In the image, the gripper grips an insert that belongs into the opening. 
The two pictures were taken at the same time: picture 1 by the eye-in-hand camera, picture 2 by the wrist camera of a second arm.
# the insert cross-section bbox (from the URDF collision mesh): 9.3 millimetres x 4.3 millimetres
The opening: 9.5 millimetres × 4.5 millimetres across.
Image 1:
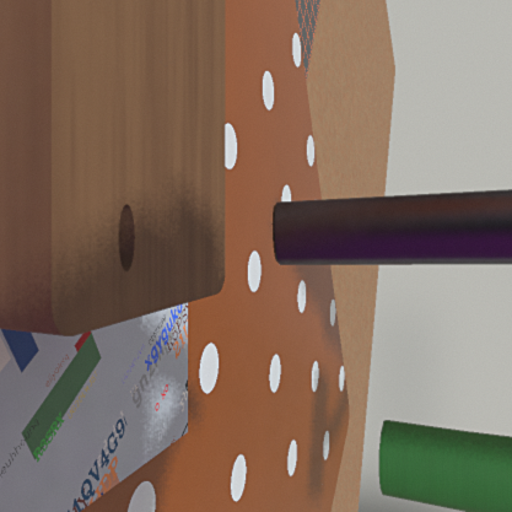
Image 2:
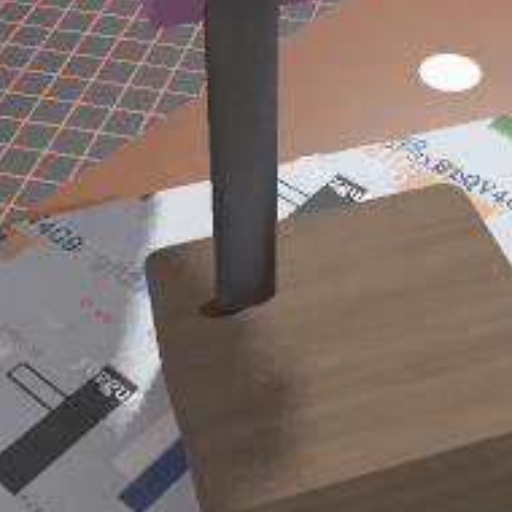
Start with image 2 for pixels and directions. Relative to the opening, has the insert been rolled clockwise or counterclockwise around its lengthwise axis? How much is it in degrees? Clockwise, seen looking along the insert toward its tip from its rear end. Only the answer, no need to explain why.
0.0°

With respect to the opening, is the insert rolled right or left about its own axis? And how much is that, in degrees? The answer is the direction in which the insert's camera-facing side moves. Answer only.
0.0°

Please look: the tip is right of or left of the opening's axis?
Right

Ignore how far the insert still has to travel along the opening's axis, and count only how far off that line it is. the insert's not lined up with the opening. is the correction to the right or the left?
to the left

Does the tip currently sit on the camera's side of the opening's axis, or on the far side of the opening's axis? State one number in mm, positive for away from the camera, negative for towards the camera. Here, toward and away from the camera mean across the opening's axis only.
-13.8

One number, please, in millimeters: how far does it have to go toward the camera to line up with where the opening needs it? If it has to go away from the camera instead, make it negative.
-13.8 mm

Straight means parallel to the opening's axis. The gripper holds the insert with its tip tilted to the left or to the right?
The tip is tilted to the left.

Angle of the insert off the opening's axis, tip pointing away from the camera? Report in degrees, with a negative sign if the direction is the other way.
-0.4
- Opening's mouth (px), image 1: [126, 237]
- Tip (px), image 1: [275, 233]
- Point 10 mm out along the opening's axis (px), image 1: [192, 239]
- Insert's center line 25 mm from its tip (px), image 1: [470, 228]
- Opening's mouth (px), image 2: [225, 306]
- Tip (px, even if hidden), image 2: [246, 299]
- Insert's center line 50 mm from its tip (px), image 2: [241, 16]
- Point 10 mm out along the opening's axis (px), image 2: [222, 266]
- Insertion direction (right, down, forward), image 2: [0.02, 0.72, 0.70]
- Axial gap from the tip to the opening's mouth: 17.0 mm
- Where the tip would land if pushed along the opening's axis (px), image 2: [251, 368]
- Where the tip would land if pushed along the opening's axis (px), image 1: [171, 232]

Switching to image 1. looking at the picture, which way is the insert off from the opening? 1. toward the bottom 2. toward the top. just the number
2
